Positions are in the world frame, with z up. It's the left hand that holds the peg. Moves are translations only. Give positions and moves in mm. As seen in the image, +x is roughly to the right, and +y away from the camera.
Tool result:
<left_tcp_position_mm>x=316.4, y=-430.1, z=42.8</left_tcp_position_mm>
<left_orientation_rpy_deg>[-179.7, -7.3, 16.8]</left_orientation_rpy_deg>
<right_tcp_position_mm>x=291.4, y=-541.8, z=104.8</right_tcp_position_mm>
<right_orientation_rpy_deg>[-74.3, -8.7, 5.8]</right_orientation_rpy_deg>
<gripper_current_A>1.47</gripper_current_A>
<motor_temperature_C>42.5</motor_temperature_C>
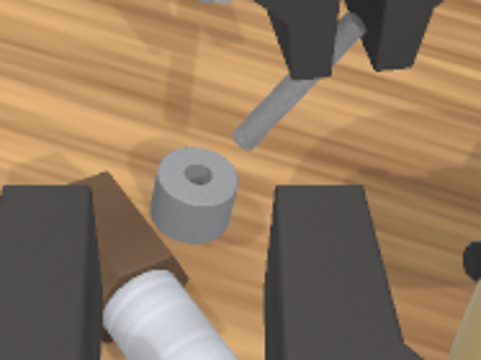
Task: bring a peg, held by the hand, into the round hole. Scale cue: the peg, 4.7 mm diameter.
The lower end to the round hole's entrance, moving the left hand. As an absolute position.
x=310.2, y=-430.1, z=33.0
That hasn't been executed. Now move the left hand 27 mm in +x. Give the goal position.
x=343.4, y=-430.1, z=42.8
